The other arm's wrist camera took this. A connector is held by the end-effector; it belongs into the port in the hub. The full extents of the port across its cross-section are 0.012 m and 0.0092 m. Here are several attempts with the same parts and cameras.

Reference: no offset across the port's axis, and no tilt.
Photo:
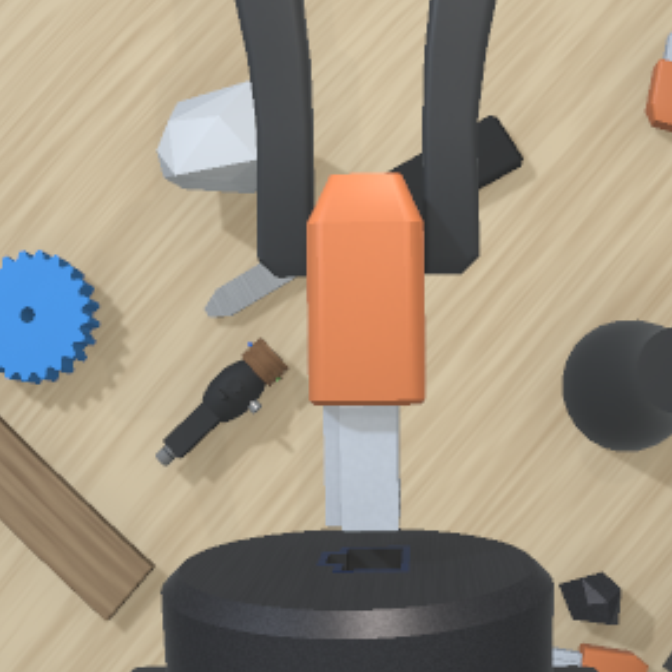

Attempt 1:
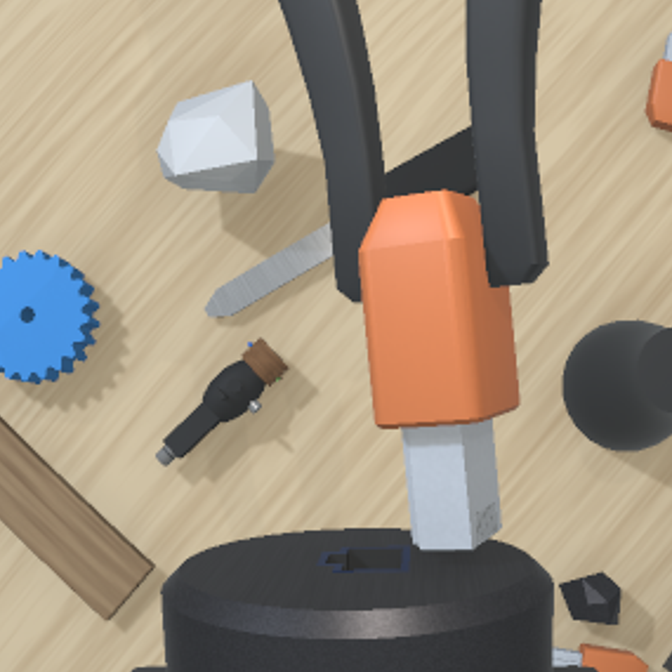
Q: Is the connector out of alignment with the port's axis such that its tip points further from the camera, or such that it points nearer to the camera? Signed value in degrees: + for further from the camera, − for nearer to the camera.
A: 0

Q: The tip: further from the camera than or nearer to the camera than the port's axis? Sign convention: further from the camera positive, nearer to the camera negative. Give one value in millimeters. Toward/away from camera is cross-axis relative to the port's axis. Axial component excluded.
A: -0.5

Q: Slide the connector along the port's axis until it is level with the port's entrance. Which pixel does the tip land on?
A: (462, 558)

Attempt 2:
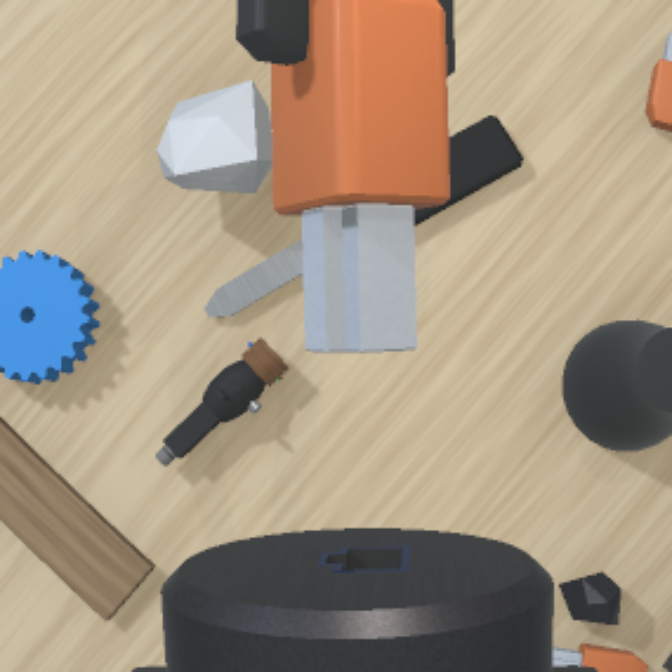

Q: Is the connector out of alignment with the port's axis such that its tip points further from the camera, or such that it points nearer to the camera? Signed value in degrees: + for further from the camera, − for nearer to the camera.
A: 2

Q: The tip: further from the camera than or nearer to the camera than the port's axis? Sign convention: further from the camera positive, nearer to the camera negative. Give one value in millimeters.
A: -13.5

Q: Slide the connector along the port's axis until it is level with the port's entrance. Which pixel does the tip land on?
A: (366, 586)

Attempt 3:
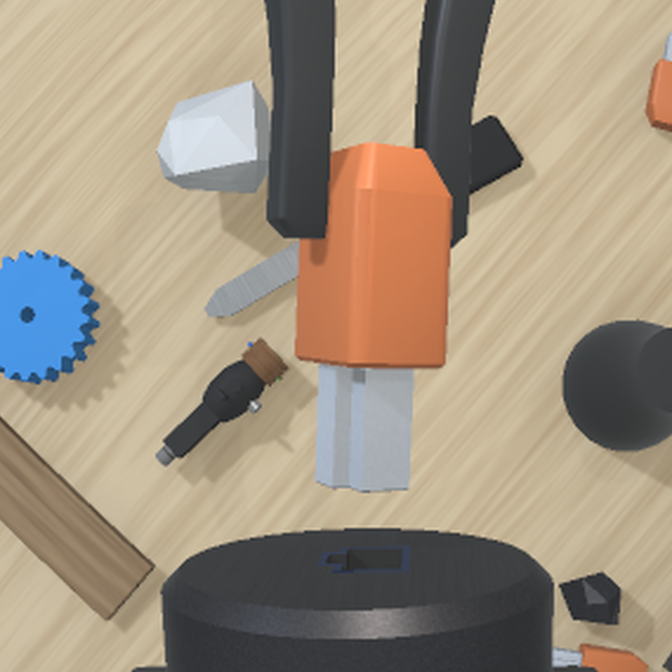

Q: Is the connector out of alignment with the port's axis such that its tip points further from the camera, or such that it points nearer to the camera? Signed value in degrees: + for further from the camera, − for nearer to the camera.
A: 1

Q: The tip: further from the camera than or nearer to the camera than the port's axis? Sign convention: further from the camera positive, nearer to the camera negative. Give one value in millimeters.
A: 4.1

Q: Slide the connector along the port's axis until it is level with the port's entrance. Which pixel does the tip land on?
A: (364, 551)

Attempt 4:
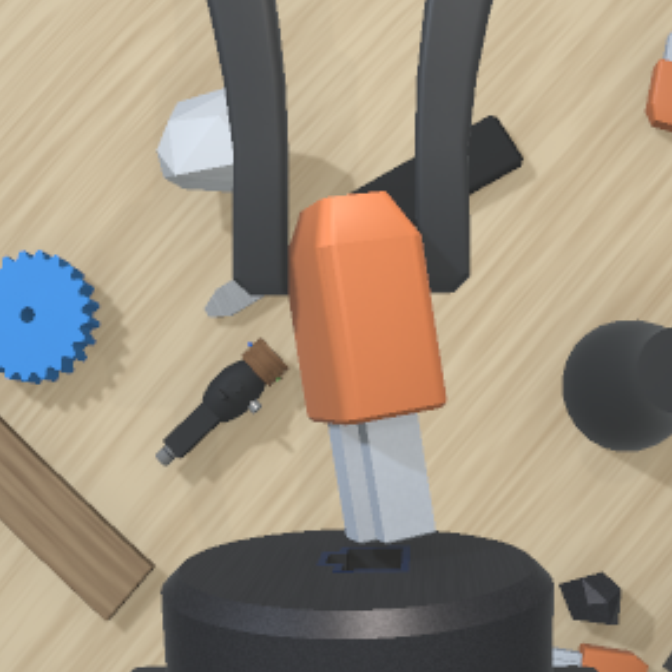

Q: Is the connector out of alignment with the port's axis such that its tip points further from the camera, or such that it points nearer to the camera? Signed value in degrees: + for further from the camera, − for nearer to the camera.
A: 0

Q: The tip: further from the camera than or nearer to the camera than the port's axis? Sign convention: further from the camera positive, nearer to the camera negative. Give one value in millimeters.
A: 3.0

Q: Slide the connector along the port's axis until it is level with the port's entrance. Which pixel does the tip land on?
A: (394, 553)

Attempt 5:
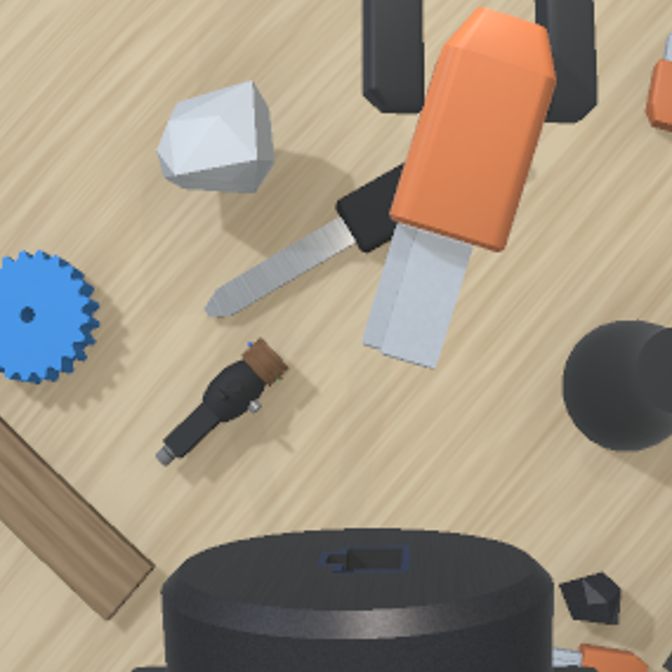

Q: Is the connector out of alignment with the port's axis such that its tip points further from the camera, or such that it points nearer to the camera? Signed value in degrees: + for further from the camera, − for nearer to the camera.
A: 7

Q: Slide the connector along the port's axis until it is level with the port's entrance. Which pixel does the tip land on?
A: (408, 558)

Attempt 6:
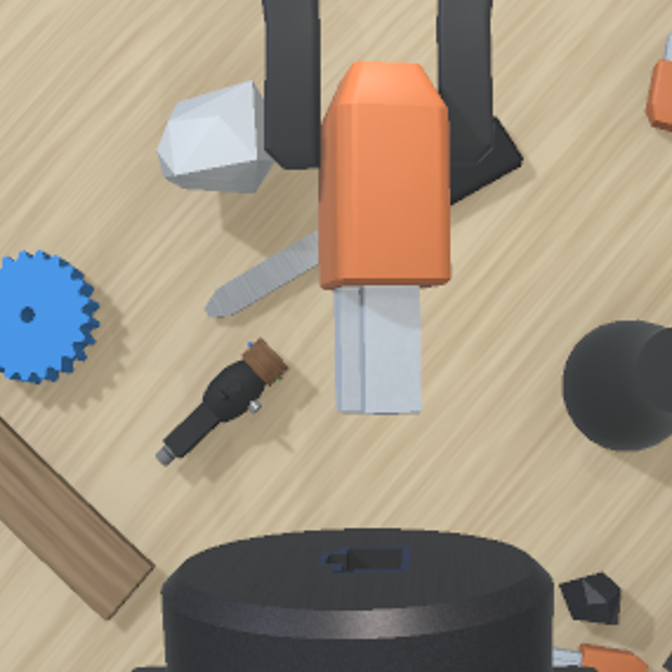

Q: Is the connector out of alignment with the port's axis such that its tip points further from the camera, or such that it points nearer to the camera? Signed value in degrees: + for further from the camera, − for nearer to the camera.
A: 0

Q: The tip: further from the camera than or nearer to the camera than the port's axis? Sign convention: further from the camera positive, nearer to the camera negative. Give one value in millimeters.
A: 1.0

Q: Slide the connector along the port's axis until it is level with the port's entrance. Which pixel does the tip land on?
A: (386, 556)

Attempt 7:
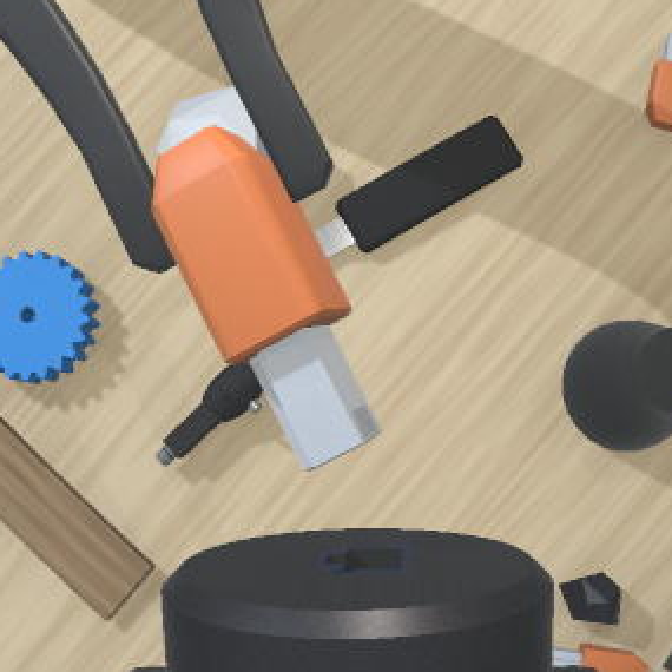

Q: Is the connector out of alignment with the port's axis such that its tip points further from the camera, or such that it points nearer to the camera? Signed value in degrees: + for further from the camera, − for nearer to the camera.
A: -4

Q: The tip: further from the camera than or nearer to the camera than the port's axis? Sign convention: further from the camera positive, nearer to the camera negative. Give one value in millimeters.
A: -0.7

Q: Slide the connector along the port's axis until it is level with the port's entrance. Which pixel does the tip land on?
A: (352, 560)
